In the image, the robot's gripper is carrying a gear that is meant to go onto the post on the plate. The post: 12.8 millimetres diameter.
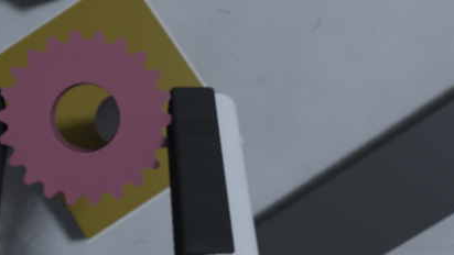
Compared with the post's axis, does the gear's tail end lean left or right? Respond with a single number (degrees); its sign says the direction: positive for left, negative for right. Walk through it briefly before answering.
Leading end at (87, 116)
10 mm back along its center line: (85, 117)
If it were straight, that would be at (81, 113)
The difference has a component of 4.1 px right
At about 4.99 px/mm, that's 4.1 / 4.99 = 0.8 mm
Its tail end leans asin(0.8 / 10) = 5° that way, so its leading end points left
Answer: -5
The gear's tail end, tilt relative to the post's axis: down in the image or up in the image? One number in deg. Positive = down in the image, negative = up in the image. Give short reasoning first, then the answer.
Leading end at (87, 116)
10 mm back along its center line: (85, 117)
If it were straight, that would be at (81, 113)
The difference has a component of 3.8 px down in the image
At about 5.01 px/mm, that's 3.8 / 5.01 = 0.8 mm
Its tail end leans asin(0.8 / 10) = 5° that way, so its leading end points up in the image
Answer: 5
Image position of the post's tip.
(121, 119)
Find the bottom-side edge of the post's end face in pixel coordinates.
(121, 146)
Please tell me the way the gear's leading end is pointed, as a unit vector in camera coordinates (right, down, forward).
[0.00, 0.01, 1.00]
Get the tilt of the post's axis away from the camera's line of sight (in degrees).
5°
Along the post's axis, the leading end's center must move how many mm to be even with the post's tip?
Hard to tell from nearly end-on: probably 1 to 16 mm. A look from the side would help.
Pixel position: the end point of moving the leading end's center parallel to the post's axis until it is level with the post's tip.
(95, 119)
